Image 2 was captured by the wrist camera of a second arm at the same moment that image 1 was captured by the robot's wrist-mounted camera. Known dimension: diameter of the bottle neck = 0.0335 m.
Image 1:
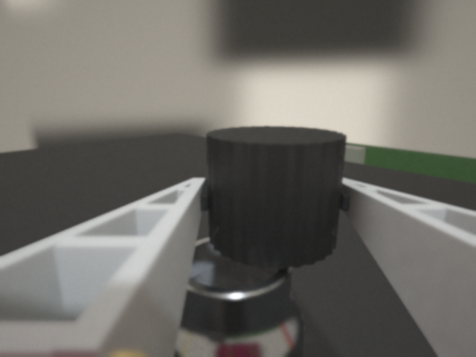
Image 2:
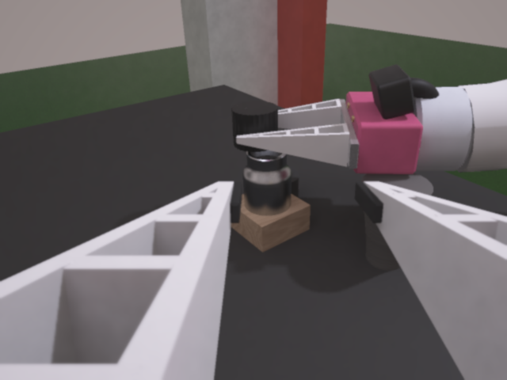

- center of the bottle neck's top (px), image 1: x=231, y=259
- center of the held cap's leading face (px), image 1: x=271, y=235
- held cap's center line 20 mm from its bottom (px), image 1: x=273, y=173
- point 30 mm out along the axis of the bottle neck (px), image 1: x=229, y=153
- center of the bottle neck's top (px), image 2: x=266, y=151
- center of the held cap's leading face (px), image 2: x=255, y=143
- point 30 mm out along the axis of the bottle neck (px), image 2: x=265, y=117
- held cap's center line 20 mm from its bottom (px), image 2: x=255, y=121
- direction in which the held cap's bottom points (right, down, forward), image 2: [0.03, 0.88, 0.48]
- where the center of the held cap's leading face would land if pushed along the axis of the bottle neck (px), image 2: x=256, y=145
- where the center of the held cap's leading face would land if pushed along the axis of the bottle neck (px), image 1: x=271, y=242
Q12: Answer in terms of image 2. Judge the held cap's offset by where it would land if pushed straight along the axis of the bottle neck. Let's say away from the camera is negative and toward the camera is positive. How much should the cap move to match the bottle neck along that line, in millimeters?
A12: +13.0 mm
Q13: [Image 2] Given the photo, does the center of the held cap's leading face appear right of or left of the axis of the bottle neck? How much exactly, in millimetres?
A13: 8.9 mm left
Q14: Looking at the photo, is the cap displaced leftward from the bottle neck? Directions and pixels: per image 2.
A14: Yes
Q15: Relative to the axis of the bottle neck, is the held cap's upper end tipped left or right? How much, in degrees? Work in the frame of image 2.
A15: 0 degrees
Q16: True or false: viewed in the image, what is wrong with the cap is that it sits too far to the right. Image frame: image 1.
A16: True
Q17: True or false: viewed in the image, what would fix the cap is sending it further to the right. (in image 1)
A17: False
